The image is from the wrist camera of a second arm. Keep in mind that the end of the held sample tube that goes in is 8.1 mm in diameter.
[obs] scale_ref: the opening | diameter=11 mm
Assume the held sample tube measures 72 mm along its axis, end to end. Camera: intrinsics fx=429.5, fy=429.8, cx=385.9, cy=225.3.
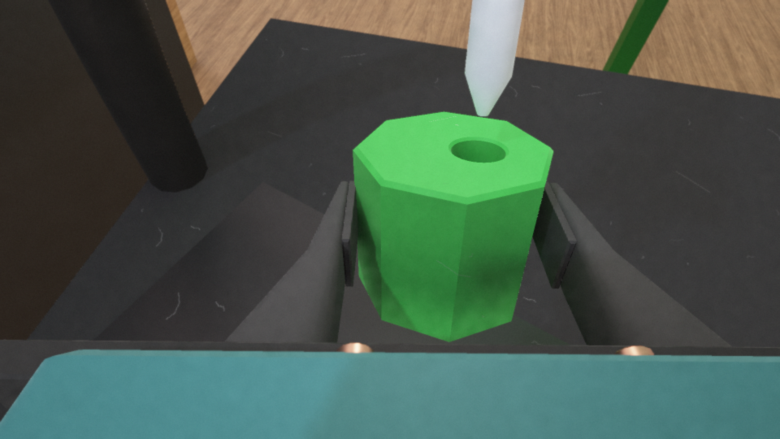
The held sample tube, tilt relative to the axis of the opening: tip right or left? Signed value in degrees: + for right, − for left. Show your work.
Tip at (482, 114)
10 mm back along its center line: (490, 58)
If it were straight, that would be at (490, 58)
The difference has a component of 0.0 px right
At about 5.95 px/mm, that's 0.0 / 5.95 = 0.0 mm
Its rear end leans asin(0.0 / 10) = 0° that way
Answer: 0
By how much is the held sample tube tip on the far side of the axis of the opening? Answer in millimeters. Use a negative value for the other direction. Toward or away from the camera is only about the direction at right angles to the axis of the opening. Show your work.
Tip at (482, 114), opening at (478, 149)
Gap along the axis ≈ 8.5 mm
Pushed straight in, it lands at (477, 156)
Its miss has a component of 7.5 px to the near side
Scale that way ≈ 2.17 px/mm
Offset = 7.5 / 2.17 = 3.5 mm
Answer: -3.5
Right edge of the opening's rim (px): (506, 151)
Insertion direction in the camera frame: [0.00, 0.82, 0.58]
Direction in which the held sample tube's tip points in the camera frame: [0.00, 0.82, 0.58]
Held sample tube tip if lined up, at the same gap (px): (484, 107)
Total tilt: 0 degrees
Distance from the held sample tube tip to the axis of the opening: 3.5 mm
